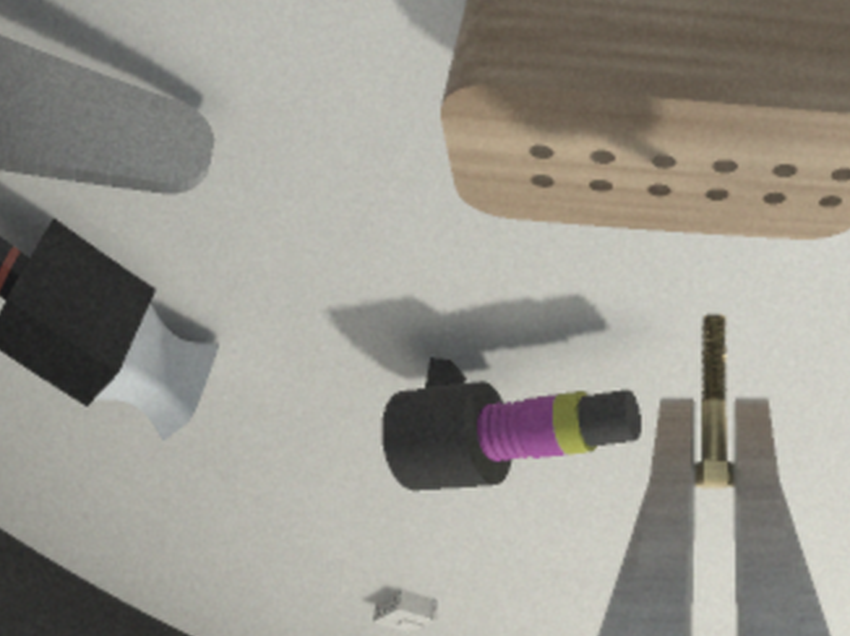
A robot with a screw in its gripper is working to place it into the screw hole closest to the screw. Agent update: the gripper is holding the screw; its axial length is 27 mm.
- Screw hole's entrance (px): (717, 194)
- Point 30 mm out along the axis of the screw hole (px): (717, 355)
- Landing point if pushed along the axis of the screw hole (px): (714, 189)
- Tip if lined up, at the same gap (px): (717, 321)
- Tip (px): (714, 317)
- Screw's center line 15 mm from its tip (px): (714, 407)

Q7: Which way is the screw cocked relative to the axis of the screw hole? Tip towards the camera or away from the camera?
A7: Towards

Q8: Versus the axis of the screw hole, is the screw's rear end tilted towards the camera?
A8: No
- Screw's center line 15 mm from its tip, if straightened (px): (714, 405)
